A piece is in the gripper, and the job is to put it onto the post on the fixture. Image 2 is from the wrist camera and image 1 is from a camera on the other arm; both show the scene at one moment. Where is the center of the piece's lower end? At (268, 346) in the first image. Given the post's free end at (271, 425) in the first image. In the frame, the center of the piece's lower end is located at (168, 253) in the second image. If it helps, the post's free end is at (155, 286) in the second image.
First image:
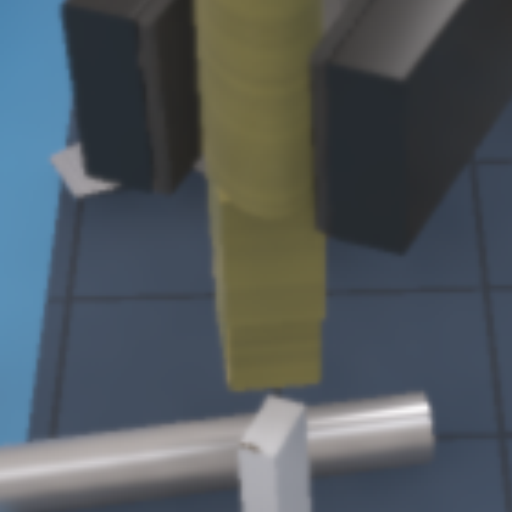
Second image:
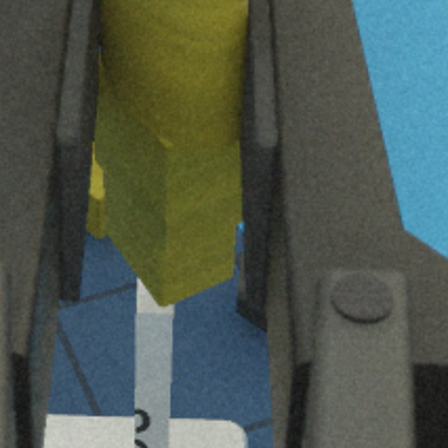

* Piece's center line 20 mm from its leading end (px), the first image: (263, 195)
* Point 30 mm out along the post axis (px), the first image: (257, 209)
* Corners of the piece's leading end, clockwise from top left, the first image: (216, 309), (304, 301), (322, 385), (229, 393)
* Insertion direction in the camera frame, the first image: [0.01, 0.68, 0.73]
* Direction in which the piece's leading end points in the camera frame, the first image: [-0.02, 0.70, 0.71]
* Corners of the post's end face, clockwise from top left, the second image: (138, 259), (174, 260), (173, 313), (136, 312)
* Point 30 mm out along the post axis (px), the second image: (160, 91)
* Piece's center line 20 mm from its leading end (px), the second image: (169, 124)
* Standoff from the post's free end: 8.7 mm
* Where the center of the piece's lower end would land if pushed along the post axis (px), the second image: (166, 306)
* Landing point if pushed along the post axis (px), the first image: (271, 404)
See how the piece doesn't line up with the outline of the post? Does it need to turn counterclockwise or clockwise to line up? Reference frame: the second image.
clockwise
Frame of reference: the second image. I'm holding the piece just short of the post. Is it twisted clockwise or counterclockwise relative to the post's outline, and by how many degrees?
Counterclockwise, 30.7 degrees.
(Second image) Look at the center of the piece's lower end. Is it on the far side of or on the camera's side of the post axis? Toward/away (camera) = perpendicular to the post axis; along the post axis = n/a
Camera's side
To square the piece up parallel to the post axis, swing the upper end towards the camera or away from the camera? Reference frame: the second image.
Away
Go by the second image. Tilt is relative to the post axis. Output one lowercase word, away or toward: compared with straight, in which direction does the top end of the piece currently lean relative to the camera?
toward
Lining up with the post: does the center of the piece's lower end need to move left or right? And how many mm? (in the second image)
1.4 mm left
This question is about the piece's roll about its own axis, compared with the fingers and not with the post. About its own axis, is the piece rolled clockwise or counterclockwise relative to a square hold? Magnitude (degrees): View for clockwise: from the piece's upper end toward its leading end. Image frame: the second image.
30.7° counterclockwise
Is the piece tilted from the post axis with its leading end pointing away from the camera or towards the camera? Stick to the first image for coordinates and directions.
Towards
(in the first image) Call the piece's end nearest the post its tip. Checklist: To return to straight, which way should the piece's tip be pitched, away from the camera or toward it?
The tip should be pitched 1.6° away from the camera.
